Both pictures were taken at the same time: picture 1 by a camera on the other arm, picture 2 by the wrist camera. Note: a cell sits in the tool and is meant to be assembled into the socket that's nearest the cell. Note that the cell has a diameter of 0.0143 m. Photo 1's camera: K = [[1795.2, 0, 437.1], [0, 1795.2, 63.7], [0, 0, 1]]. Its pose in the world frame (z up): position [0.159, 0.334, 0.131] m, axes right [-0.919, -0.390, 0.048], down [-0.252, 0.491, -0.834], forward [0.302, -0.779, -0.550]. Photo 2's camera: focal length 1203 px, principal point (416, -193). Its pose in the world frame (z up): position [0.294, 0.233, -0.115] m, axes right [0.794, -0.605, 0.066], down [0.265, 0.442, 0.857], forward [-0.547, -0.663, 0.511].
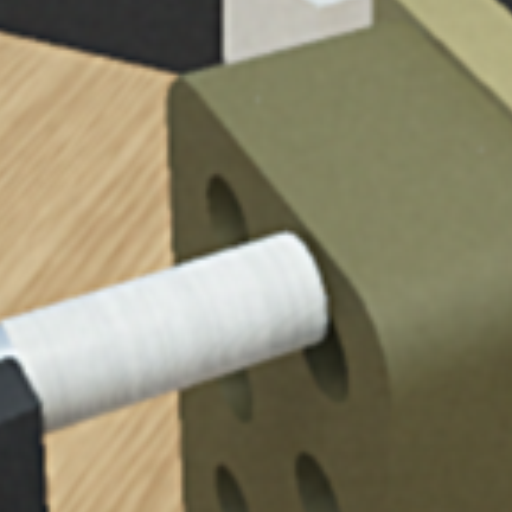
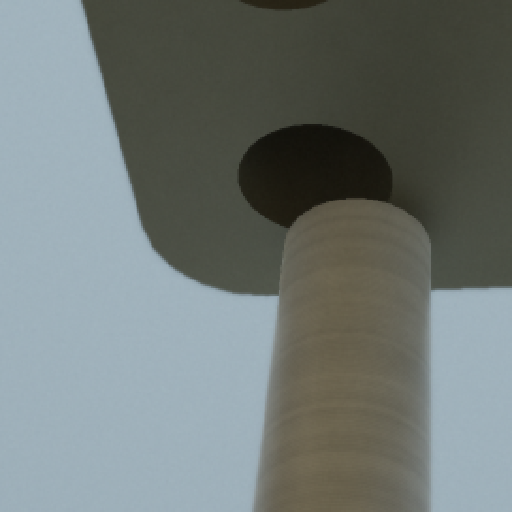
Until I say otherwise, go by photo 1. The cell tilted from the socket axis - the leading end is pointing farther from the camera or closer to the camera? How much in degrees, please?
0°
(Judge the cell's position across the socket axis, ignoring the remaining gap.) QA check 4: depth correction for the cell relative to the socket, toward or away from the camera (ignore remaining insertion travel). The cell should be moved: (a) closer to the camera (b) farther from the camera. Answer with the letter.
b
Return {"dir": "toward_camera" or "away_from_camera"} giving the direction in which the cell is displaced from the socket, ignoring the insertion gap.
{"dir": "toward_camera"}
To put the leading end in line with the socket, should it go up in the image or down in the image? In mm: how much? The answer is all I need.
Down, 8.2 mm
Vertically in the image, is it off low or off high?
High
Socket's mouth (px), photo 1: (322, 348)
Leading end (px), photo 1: (303, 286)
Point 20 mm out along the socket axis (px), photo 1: (177, 399)
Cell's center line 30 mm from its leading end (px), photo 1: (77, 360)
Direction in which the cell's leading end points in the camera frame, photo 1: [0.86, -0.24, 0.45]
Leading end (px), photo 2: (358, 245)
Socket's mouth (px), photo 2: (315, 180)
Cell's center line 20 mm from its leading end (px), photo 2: (346, 443)
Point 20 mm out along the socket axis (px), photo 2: (294, 372)
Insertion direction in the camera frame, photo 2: [0.01, -0.51, 0.86]
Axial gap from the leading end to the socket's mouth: 1.0 mm
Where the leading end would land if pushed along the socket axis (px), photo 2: (358, 236)
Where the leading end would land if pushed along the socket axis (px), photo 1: (310, 284)
